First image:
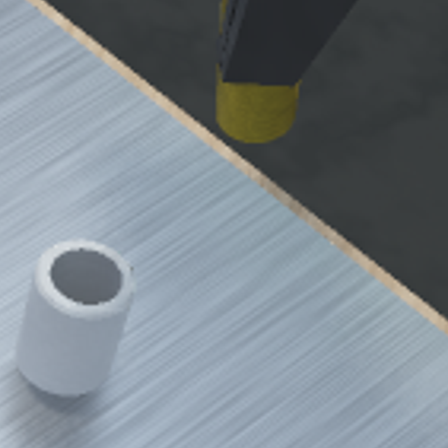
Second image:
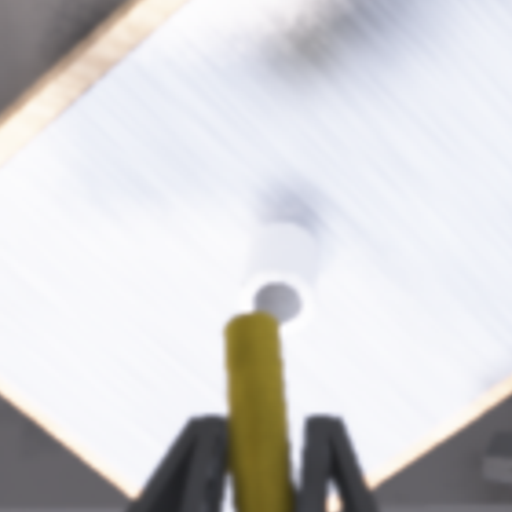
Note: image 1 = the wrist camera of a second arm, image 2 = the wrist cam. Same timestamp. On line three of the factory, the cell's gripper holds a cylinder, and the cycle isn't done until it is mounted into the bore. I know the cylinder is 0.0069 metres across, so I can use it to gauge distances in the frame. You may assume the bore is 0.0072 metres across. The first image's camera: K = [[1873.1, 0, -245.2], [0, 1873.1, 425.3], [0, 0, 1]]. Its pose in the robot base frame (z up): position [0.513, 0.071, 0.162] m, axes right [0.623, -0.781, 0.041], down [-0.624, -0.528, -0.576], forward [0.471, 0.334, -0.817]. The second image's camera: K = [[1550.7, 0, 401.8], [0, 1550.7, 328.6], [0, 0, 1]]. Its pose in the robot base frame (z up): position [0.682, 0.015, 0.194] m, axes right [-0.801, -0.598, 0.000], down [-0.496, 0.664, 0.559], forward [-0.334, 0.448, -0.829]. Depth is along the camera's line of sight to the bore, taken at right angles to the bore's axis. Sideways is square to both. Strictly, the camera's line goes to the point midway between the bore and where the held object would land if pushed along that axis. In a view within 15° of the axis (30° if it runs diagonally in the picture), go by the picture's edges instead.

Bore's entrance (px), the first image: (86, 276)
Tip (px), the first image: (255, 111)
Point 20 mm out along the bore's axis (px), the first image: (127, 132)
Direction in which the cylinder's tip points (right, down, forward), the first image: [0.18, 0.47, 0.86]
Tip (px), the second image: (251, 330)
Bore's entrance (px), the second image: (277, 304)
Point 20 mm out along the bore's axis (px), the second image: (266, 393)
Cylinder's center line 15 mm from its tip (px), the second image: (258, 429)
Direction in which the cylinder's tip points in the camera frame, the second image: [-0.12, -0.72, 0.69]
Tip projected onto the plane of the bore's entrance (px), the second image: (265, 232)
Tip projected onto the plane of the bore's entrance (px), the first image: (196, 274)
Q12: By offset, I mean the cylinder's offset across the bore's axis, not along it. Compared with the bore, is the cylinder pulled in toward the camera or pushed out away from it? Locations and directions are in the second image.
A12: Pulled in
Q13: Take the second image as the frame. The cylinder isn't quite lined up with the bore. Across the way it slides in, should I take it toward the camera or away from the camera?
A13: away
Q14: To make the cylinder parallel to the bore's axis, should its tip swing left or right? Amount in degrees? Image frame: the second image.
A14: 9 degrees right
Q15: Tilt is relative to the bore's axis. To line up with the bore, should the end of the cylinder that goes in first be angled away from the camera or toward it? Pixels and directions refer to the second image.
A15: away
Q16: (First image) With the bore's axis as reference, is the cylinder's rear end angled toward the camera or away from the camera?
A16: Toward
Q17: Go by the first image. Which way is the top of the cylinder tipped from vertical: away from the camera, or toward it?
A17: toward
